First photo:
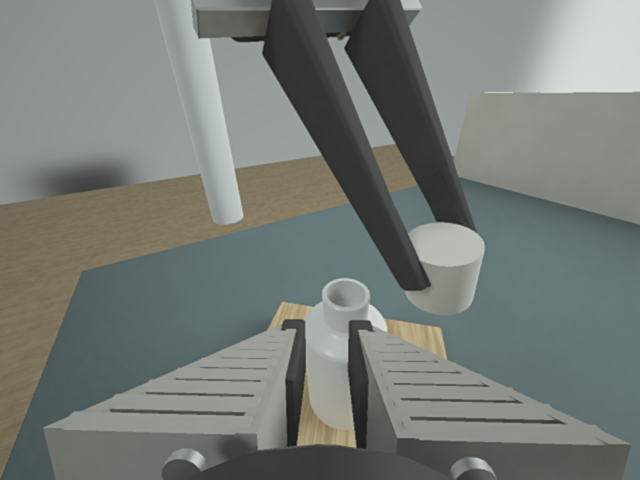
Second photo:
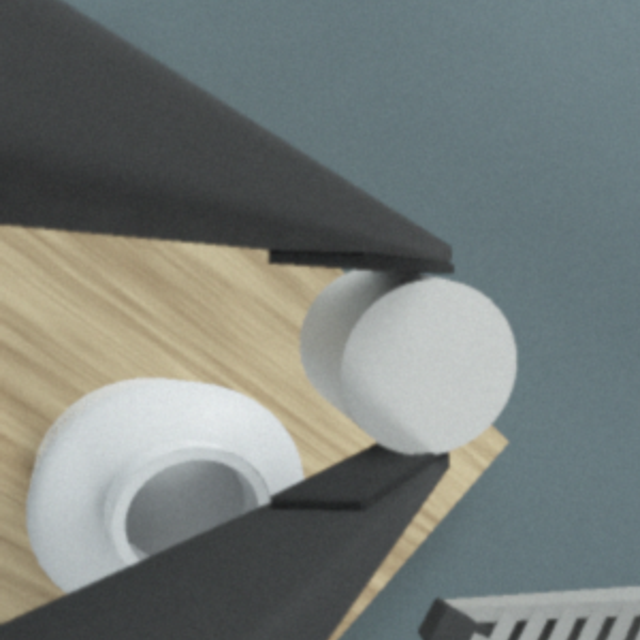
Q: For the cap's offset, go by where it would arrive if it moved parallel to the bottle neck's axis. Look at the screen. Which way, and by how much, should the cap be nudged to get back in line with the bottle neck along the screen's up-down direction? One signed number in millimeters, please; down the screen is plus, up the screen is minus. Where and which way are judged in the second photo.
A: +31.4 mm
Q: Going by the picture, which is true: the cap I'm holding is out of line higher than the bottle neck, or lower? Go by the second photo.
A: higher
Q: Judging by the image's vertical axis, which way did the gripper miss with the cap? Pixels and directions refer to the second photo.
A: Up
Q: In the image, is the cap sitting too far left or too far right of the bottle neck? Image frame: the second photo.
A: Right
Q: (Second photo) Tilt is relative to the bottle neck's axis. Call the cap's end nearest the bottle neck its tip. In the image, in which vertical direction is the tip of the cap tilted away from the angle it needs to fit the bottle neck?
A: Up
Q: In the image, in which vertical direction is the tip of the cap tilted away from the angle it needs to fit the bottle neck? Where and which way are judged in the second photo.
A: Up
